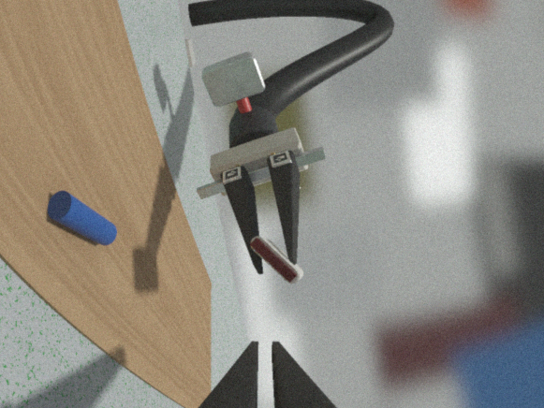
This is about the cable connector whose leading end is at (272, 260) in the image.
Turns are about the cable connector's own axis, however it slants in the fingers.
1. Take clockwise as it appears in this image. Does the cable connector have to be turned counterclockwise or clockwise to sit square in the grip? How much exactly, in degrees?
clockwise, 30.9 deg
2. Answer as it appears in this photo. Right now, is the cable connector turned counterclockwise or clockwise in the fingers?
counterclockwise
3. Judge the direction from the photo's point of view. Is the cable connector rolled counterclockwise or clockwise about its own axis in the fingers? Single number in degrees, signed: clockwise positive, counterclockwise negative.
-30.9
